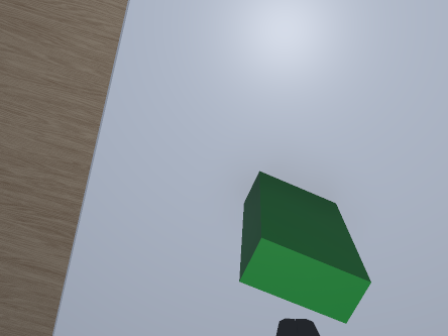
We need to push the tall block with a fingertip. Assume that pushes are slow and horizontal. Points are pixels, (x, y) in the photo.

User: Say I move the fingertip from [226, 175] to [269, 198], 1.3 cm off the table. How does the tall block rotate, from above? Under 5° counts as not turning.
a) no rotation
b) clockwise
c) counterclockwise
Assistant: a
